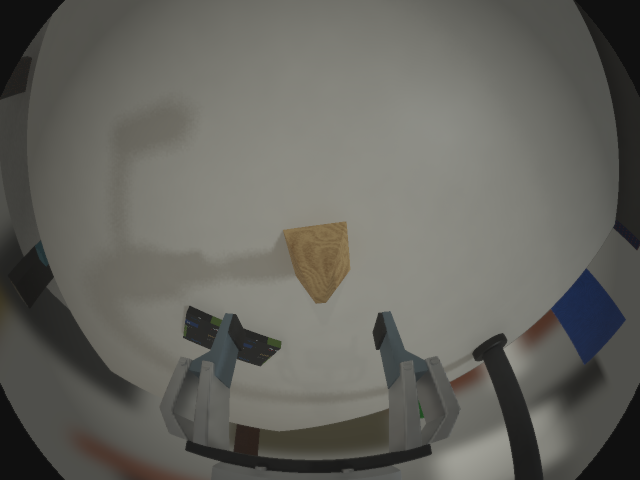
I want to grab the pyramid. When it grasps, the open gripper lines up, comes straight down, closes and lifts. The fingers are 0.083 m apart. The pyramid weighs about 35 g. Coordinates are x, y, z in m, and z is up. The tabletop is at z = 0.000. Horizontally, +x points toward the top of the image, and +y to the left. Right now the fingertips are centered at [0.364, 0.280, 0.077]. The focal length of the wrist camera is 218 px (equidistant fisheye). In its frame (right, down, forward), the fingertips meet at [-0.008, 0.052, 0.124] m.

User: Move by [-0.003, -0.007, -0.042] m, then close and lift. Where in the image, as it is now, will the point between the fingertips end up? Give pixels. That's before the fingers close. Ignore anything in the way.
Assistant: [317, 280]

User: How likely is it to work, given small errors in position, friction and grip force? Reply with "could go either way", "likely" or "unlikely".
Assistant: likely

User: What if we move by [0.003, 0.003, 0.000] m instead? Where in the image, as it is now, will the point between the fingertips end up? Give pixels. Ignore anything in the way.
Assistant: [302, 323]

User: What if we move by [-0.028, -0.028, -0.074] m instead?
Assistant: [340, 275]

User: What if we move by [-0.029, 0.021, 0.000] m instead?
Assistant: [279, 347]

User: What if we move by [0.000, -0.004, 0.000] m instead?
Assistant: [314, 326]

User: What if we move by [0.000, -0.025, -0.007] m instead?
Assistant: [348, 316]

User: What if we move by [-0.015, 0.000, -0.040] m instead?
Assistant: [309, 294]

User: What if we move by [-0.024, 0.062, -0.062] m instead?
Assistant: [242, 281]
